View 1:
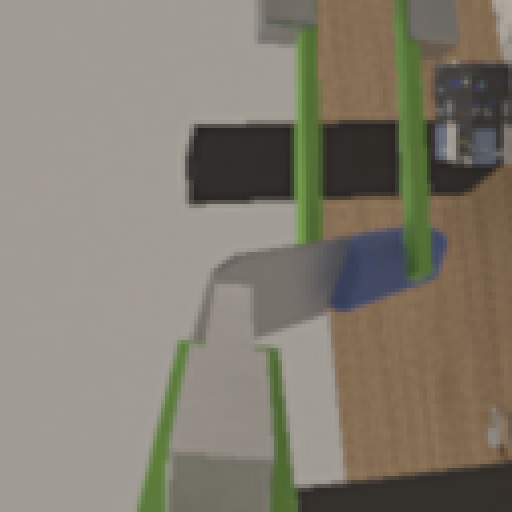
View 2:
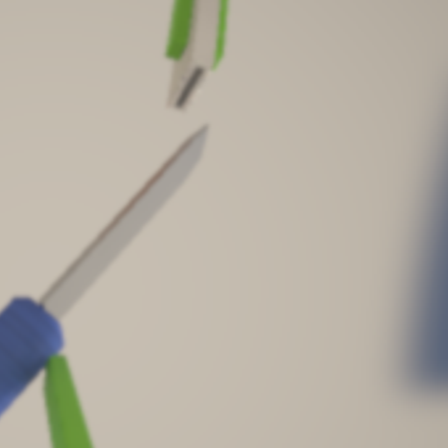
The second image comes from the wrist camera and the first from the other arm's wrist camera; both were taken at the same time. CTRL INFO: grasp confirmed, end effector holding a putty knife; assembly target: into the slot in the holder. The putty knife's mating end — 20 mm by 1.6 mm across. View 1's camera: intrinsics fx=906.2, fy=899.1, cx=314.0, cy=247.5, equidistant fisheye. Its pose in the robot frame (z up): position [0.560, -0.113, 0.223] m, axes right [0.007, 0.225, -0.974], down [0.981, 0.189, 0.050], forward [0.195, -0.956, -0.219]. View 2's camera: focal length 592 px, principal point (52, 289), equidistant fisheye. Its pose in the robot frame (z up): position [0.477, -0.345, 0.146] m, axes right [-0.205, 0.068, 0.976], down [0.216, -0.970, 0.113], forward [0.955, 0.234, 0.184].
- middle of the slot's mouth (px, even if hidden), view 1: (228, 356)
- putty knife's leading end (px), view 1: (200, 311)
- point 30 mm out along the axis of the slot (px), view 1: (231, 308)
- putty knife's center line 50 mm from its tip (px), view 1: (314, 281)
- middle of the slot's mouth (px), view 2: (188, 88)
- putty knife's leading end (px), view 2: (203, 141)
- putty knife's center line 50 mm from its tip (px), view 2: (80, 278)
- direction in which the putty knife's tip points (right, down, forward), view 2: [0.66, -0.72, 0.19]
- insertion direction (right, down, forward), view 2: [0.22, -0.94, 0.26]
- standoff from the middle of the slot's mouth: 17 mm
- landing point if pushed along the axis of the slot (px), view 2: (210, 89)
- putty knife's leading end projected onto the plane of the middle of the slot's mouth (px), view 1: (194, 339)
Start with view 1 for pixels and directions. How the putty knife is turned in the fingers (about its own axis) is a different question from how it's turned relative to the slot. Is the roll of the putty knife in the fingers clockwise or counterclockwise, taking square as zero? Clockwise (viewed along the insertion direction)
counterclockwise
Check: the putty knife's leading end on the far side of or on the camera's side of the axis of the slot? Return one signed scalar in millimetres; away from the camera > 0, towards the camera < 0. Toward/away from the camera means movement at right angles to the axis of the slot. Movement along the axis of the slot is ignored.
-2
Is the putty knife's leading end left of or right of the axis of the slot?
left
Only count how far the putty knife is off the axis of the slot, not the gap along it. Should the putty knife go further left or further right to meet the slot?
right
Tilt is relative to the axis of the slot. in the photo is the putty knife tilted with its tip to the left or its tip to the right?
left
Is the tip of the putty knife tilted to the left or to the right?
The tip is tilted to the left.
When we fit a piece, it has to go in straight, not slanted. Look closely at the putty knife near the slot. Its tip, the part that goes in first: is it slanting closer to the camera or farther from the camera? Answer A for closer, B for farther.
A
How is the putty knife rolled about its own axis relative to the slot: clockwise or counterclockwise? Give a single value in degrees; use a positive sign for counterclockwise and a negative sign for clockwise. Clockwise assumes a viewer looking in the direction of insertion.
13.0
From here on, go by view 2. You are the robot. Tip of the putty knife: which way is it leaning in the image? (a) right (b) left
a
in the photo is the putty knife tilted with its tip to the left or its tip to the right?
right
